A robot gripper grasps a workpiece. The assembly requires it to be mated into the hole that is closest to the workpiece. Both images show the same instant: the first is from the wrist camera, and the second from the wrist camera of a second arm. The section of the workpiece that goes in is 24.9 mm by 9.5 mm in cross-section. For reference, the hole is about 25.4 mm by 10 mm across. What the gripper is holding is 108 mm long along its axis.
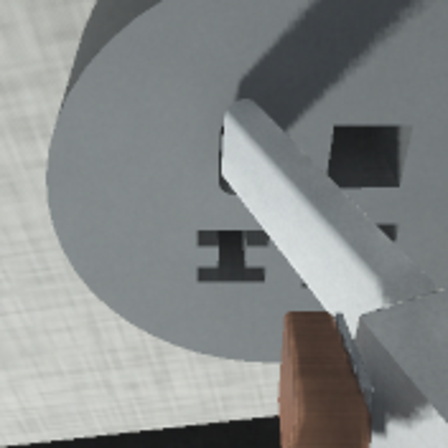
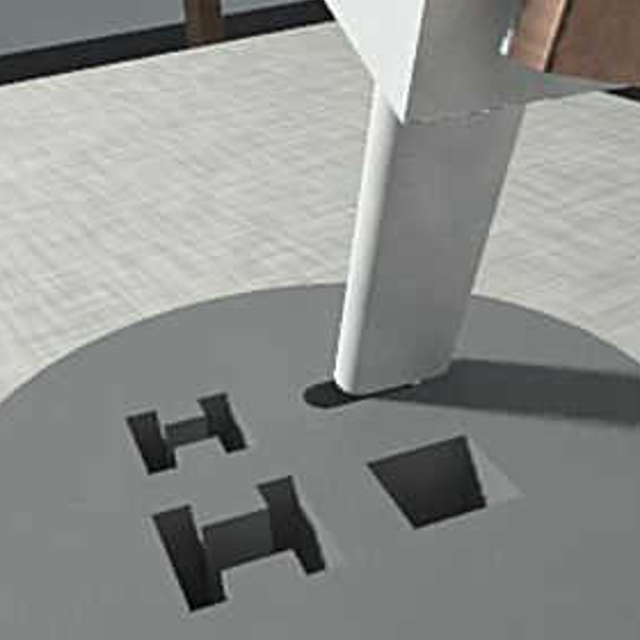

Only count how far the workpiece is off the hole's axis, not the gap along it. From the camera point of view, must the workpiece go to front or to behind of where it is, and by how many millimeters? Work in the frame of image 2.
To front, 3 mm

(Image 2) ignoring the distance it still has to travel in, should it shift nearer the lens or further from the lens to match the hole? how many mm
nearer the lens, 3 mm

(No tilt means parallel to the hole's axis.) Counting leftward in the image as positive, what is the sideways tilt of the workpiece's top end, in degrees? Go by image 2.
-8°

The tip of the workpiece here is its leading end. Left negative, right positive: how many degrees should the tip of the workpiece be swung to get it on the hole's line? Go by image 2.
8°

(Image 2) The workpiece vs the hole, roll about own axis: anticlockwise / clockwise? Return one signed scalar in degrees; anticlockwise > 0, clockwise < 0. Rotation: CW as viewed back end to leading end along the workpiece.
-1

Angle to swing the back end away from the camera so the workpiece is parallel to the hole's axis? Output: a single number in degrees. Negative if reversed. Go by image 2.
20

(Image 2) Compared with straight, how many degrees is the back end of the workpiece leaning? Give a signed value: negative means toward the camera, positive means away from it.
-20°

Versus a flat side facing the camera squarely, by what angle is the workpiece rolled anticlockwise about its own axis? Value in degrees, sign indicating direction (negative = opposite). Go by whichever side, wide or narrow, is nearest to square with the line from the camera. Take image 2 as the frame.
32
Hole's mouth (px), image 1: (237, 157)
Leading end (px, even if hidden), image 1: (237, 139)
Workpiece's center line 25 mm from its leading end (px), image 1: (284, 193)
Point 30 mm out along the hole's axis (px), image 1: (246, 230)
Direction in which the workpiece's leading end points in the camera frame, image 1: [-0.37, -0.53, 0.76]
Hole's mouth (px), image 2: (362, 385)
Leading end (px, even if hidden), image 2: (392, 370)
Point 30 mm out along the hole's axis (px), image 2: (356, 247)
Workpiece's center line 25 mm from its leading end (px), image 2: (411, 284)
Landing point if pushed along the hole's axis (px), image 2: (392, 376)
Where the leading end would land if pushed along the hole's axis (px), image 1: (237, 136)
